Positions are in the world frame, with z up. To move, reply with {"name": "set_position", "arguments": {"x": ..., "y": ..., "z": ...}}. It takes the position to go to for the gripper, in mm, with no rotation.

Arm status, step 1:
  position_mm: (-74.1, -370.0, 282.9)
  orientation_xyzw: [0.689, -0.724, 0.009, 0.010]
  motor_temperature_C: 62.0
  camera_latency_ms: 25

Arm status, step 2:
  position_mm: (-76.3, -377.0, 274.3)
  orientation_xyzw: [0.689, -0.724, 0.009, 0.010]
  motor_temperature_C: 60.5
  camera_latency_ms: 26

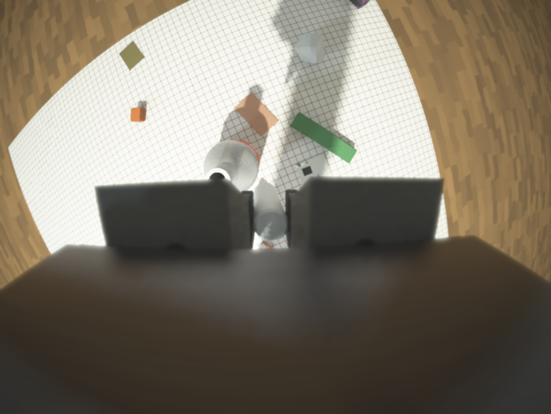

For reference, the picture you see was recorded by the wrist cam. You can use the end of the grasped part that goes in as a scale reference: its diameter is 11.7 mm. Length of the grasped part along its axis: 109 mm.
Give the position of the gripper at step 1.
(-74.1, -370.0, 282.9)
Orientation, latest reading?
[0.689, -0.724, 0.009, 0.010]
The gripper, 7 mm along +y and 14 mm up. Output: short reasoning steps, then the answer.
Now at (-76.3, -377.0, 274.3)
Move by (0.0, 7.0, 14.0)
x: -76.3 + 0.0 = -76.3
y: -377.0 + 7.0 = -370.0
z: 274.3 + 14.0 = 288.3
Final answer: {"name": "set_position", "arguments": {"x": -76.3, "y": -370.0, "z": 288.3}}
